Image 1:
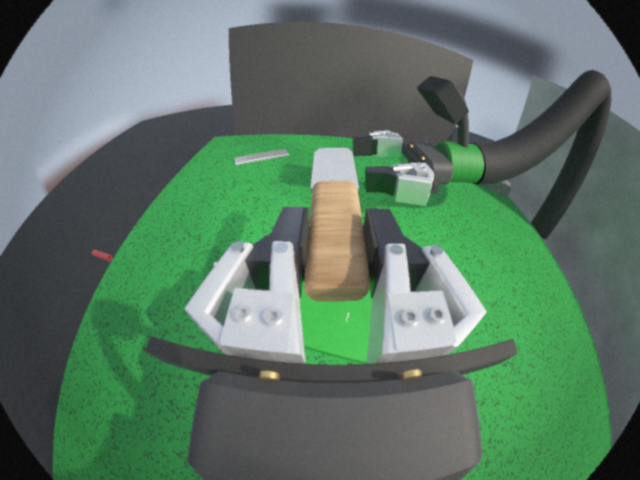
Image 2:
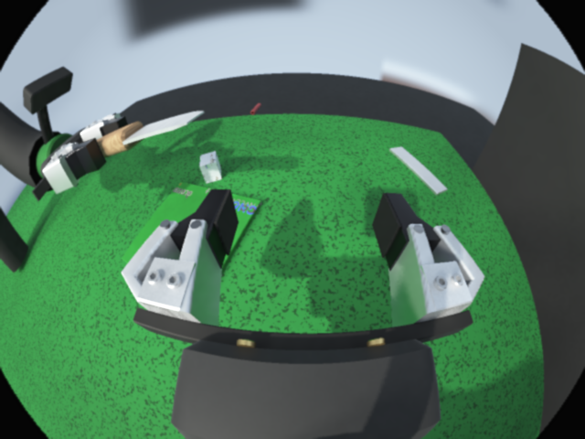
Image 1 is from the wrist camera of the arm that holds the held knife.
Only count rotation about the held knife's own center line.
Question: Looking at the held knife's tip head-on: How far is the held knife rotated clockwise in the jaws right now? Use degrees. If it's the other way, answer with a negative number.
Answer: +3
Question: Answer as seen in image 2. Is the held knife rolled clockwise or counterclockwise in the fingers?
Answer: Clockwise
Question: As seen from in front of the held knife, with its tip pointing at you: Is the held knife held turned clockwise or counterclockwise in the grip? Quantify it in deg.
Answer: 3° clockwise
